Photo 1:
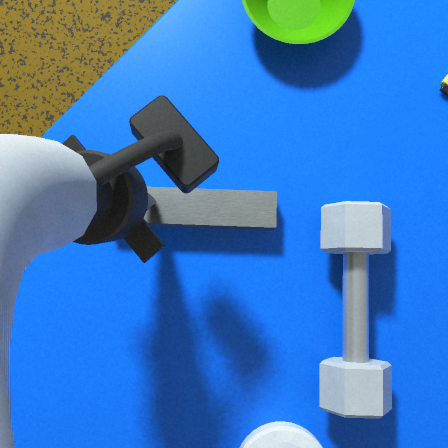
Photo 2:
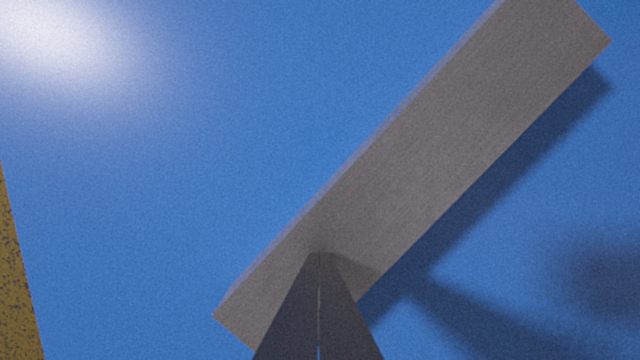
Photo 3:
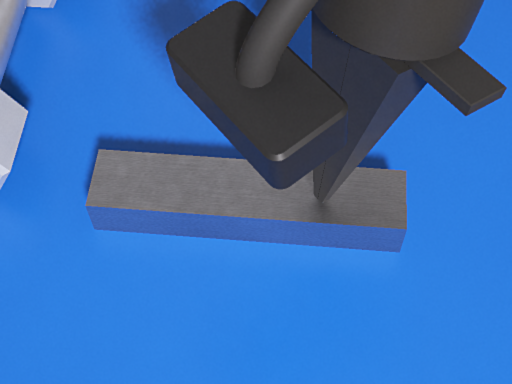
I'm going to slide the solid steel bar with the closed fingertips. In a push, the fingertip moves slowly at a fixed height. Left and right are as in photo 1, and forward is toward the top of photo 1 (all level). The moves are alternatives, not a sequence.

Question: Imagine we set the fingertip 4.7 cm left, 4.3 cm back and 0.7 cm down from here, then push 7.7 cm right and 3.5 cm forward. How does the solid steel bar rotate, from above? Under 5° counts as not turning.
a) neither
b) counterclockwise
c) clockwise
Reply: c

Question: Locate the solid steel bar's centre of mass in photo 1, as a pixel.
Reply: (192, 208)

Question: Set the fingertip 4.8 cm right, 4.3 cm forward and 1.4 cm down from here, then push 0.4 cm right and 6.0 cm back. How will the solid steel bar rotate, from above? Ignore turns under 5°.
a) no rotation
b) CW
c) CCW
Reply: b

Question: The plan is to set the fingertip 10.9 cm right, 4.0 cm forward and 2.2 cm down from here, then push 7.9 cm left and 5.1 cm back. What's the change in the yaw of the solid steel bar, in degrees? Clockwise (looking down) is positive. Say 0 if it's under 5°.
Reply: 18

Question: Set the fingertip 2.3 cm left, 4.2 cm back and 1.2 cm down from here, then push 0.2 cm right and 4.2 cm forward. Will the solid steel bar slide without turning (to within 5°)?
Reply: No.

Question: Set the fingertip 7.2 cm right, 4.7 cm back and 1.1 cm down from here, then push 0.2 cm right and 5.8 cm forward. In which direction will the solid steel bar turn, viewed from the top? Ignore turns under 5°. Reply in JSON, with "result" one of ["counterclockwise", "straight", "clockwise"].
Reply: {"result": "counterclockwise"}

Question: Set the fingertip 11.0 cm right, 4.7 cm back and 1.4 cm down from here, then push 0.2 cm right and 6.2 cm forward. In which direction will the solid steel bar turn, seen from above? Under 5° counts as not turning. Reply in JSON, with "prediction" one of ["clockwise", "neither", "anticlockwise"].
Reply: {"prediction": "anticlockwise"}

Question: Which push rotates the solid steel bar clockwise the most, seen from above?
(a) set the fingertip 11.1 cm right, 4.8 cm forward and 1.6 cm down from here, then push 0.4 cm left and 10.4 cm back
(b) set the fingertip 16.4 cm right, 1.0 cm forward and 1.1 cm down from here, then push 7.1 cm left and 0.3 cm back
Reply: (a)

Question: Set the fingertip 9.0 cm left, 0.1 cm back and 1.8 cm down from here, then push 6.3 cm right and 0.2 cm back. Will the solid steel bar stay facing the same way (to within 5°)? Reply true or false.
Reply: true

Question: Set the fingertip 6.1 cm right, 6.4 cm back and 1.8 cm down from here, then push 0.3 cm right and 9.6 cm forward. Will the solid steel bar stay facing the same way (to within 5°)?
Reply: No

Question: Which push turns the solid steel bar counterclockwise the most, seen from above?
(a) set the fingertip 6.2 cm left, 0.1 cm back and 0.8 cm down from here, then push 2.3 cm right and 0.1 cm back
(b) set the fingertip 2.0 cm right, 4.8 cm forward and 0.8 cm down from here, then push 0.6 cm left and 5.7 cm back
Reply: (b)

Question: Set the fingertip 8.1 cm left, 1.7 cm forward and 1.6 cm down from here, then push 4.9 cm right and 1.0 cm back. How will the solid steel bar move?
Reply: It slides along with almost no turn.

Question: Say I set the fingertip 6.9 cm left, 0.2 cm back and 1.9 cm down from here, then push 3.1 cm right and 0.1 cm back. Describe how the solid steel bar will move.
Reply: It slides along with almost no turn.
